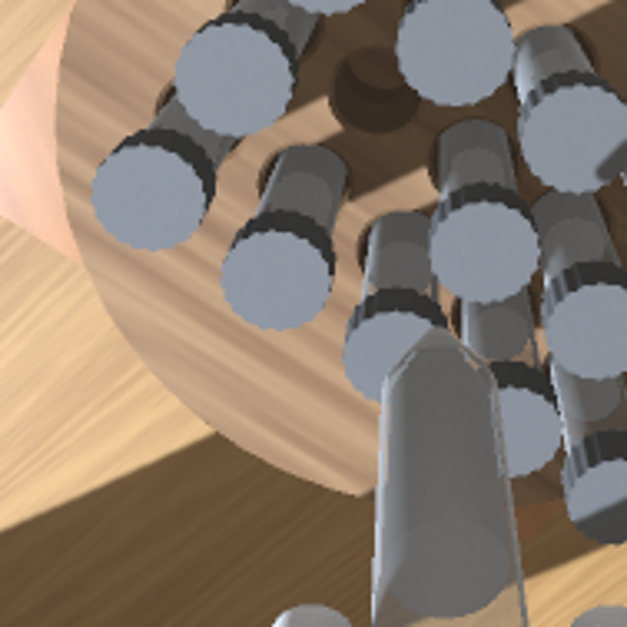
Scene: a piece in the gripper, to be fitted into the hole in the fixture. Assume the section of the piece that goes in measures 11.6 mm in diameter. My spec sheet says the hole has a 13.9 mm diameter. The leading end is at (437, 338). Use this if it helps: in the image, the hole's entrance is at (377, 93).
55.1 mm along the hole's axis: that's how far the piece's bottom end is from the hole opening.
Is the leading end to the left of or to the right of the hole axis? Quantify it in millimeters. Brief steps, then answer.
Leading end at (437, 338), hole at (377, 93)
Gap along the axis ≈ 55.1 mm
Pushed straight in, it lands at (436, 160)
Its miss has a component of 64.9 px right
Scale that way ≈ 6.33 px/mm
Offset = 64.9 / 6.33 = 10.3 mm
Answer: 10.3 mm right
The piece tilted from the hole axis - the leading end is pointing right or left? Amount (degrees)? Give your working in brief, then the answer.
Leading end at (437, 338)
30 mm back along its center line: (446, 542)
If it were straight, that would be at (438, 530)
The difference has a component of 9.1 px right
At about 12.37 px/mm, that's 9.1 / 12.37 = 0.7 mm
Its tail end leans asin(0.7 / 30) = 1° that way, so its leading end points left
Answer: 1 deg left
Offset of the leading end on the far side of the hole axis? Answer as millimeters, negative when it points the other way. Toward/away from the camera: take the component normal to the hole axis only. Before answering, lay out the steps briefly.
Leading end at (437, 338), hole at (377, 93)
Gap along the axis ≈ 55.1 mm
Pushed straight in, it lands at (436, 160)
Its miss has a component of 62.1 px to the far side
Scale that way ≈ 6.0 px/mm
Offset = 62.1 / 6.0 = 10.4 mm
Answer: 10.4
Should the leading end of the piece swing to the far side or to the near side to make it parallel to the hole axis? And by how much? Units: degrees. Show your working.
If it were straight, the piece would be seen about 30° from end-on
It's seen about 32° from end-on
Its tail end leans 32 - 30 = 2° to the far side, so its leading end points to the near side
Answer: 2 deg to the far side
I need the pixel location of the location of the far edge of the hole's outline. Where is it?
(374, 135)
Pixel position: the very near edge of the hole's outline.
(380, 50)
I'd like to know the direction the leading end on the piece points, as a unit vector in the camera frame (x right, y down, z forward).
[-0.05, -0.33, 0.94]
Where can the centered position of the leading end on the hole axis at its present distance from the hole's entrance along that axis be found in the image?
(348, 244)
